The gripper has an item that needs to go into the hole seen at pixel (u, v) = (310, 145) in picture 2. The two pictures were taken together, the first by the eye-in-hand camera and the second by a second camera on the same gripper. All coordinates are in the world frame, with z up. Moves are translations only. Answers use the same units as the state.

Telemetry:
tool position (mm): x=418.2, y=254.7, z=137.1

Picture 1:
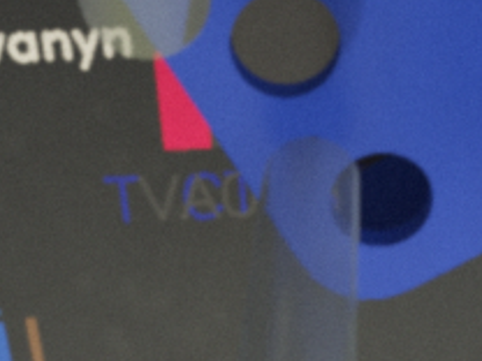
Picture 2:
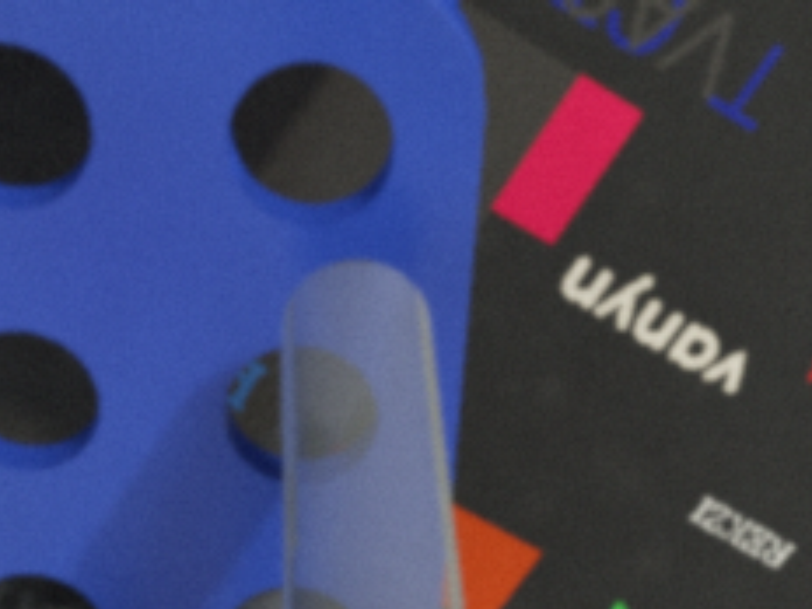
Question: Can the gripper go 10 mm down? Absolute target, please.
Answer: x=418.2, y=254.7, z=127.1
